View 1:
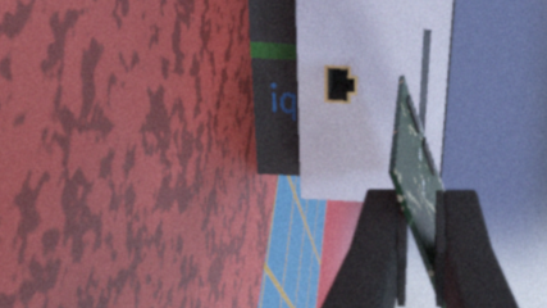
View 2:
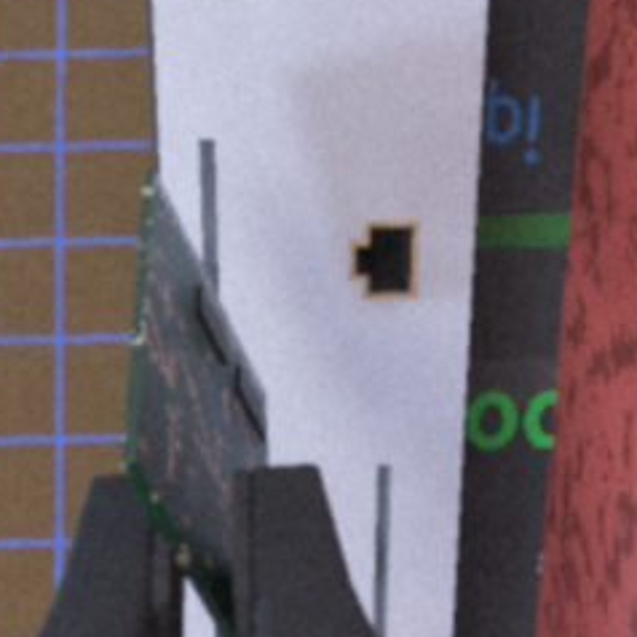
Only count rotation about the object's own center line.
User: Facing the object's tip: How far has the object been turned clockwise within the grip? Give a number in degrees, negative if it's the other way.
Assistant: 19
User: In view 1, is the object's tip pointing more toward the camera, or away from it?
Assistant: away
